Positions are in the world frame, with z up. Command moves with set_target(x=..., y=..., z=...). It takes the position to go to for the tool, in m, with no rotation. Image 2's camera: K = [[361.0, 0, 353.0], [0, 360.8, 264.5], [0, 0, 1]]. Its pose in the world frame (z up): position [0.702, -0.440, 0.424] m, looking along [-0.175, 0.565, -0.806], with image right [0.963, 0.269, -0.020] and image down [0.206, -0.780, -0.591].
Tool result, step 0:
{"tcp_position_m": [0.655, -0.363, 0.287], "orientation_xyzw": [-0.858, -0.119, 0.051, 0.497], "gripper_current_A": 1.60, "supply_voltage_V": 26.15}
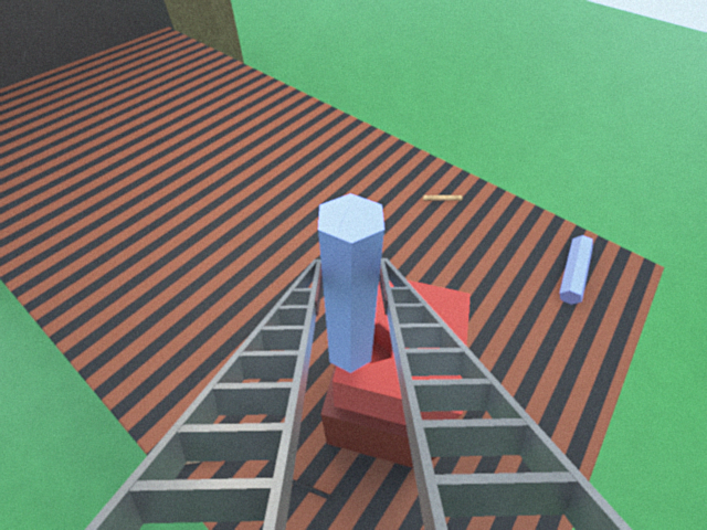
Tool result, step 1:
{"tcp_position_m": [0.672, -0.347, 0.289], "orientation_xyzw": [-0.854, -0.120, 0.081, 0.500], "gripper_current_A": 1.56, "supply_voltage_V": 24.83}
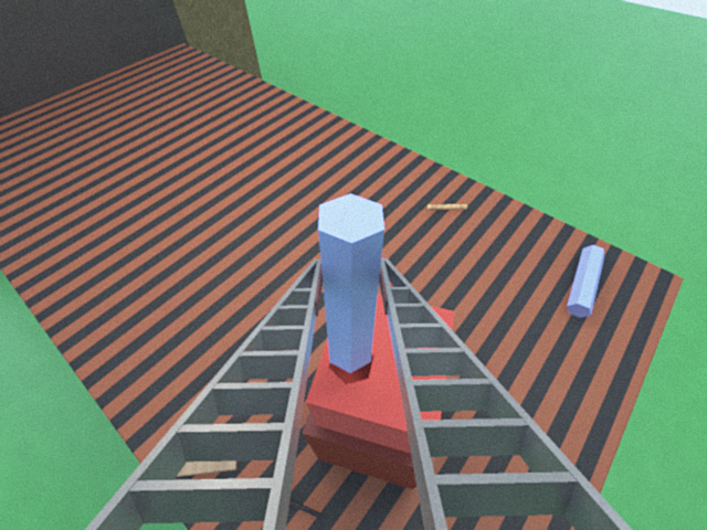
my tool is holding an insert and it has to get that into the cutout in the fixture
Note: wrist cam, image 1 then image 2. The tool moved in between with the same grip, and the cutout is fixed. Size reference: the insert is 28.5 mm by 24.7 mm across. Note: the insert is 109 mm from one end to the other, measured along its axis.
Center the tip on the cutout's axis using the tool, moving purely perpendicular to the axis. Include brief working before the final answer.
Now at [0.672, -0.347, 0.289]
Move by [0.000, 0.002, 0.000]
x: 0.672 + 0.000 = 0.672
y: -0.347 + 0.002 = -0.345
z: 0.289 + 0.000 = 0.289
Final answer: set_target(x=0.672, y=-0.345, z=0.289)
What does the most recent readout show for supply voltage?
24.83 V
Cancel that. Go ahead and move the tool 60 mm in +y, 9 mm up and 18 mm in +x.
set_target(x=0.690, y=-0.287, z=0.298)
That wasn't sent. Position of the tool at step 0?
[0.655, -0.363, 0.287]
